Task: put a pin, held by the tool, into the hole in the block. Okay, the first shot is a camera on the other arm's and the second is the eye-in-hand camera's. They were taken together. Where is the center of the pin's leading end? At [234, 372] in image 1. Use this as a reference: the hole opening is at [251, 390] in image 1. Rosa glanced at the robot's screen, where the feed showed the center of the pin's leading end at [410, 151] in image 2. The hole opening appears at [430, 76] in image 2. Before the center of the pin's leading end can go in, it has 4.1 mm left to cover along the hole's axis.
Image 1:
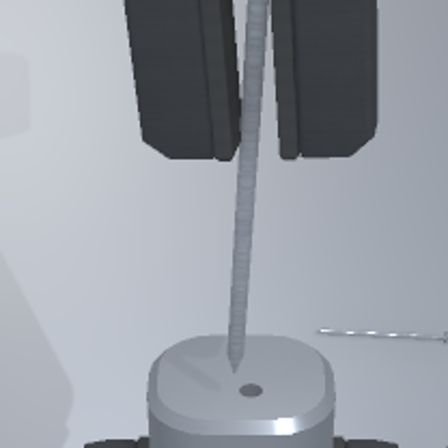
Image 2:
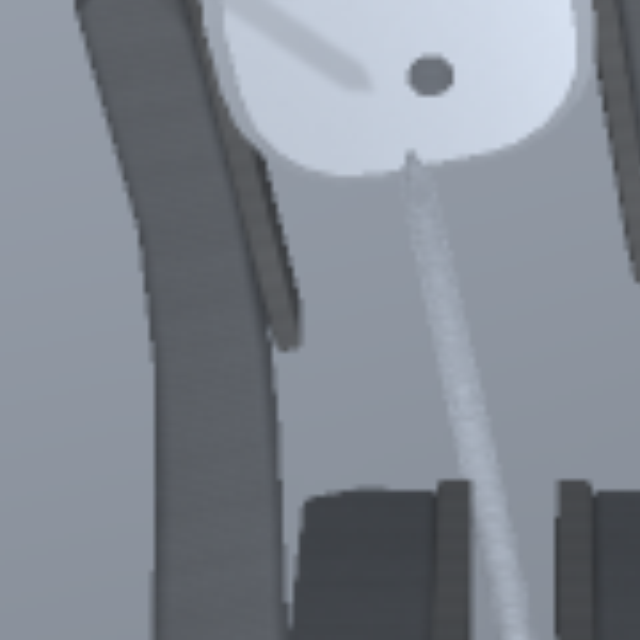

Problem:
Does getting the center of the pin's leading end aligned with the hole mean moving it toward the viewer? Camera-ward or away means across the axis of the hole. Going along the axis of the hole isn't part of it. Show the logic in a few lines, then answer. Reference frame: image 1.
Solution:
Image 1: tip at [234, 372], hole at [251, 390]
Image 2: tip at [410, 151], hole at [430, 76]
Let g be the gap along the axis, d the offset away from image 1's camera, and s the offset to the right in image 1
s ≈ -2.0 mm
In image 1 it looks 2.0 mm out along the axis: 0.81 g + 0.58 d + 0.01 s = 2.0
In image 2 it looks 4.2 mm out along the axis: 0.48 g - 0.87 d - 0.06 s = 4.2
Solving: g = 4.2 mm, d = -2.4 mm
So: no

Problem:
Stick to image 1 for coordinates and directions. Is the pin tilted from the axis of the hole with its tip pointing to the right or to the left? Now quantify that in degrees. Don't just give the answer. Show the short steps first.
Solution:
Tip at [234, 372]
30 mm back along its center line: [249, 137]
If it were straight, that would be at [233, 120]
The difference has a component of 16.3 px to the right
At about 10.27 px/mm, that's 16.3 / 10.27 = 1.6 mm
Its tail end leans asin(1.6 / 30) = 3° that way, so its tip points to the left
So: left, 3°

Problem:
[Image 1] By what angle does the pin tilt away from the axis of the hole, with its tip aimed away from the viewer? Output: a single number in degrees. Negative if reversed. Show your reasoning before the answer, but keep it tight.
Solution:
Tip at [234, 372]
30 mm back along its center line: [249, 137]
If it were straight, that would be at [233, 120]
The difference has a component of 14.3 px toward the viewer
At about 4.21 px/mm, that's 14.3 / 4.21 = 3.4 mm
Its tail end leans asin(3.4 / 30) = 7° that way, so its tip points away from the viewer
So: 7

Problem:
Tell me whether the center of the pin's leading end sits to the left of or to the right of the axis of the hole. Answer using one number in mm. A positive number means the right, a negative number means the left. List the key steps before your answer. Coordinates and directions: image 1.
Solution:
Tip at [234, 372], hole at [251, 390]
Gap along the axis ≈ 4.1 mm
Pushed straight in, it lands at [234, 402]
Its miss has a component of 16.5 px to the left
Scale that way ≈ 8.46 px/mm
Offset = 16.5 / 8.46 = 2.0 mm
So: -2.0

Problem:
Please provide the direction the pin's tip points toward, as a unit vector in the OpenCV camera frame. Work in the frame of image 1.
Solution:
[-0.05, 0.69, 0.73]

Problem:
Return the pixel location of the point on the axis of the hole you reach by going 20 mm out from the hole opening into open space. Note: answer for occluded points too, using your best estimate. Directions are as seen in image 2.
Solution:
[454, 256]

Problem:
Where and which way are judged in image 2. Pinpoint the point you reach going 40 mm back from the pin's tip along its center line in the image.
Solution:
[515, 630]

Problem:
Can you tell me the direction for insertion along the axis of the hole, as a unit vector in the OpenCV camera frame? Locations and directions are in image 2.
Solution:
[-0.09, -0.64, 0.76]

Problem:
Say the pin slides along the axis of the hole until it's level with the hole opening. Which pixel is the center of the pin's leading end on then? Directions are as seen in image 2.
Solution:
[406, 116]
